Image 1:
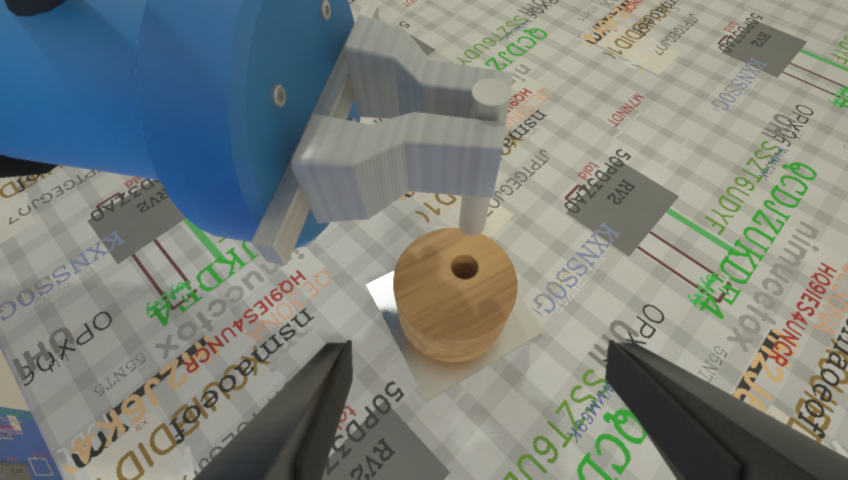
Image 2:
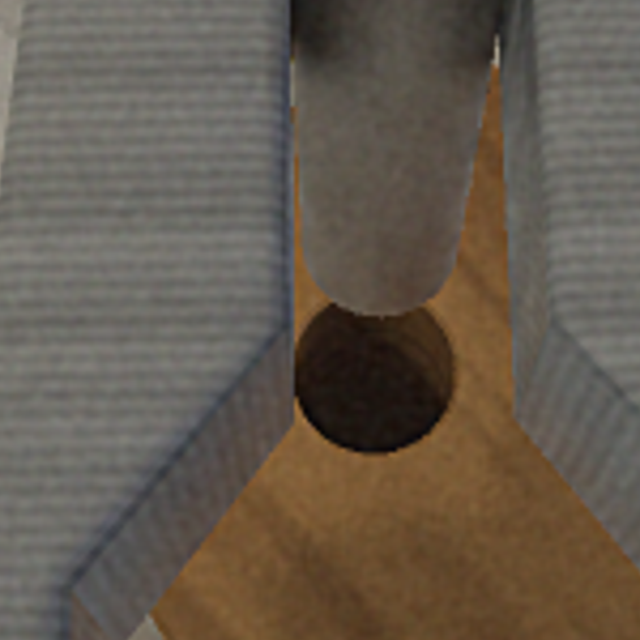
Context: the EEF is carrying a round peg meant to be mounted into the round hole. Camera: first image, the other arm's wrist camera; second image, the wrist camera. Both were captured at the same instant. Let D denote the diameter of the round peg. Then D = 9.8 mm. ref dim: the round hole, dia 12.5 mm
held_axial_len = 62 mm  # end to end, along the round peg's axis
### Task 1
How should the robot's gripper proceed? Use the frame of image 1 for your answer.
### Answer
It's lined up and straight, so push it straight in.
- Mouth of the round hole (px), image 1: (464, 266)
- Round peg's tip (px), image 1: (471, 224)
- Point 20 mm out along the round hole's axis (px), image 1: (467, 245)
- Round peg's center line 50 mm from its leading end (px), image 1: (486, 128)
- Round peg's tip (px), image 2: (380, 239)
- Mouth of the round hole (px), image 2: (373, 370)
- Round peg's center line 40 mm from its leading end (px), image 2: (395, 13)
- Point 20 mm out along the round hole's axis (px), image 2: (379, 306)
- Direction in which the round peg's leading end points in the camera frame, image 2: [-0.02, 0.41, 0.91]
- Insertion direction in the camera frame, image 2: [-0.02, 0.41, 0.91]
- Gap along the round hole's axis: 36 mm
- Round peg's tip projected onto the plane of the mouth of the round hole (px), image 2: (369, 366)
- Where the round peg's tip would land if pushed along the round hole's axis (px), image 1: (465, 266)
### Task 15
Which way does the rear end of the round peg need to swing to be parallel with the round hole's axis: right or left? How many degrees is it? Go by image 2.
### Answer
Right, 0.1°
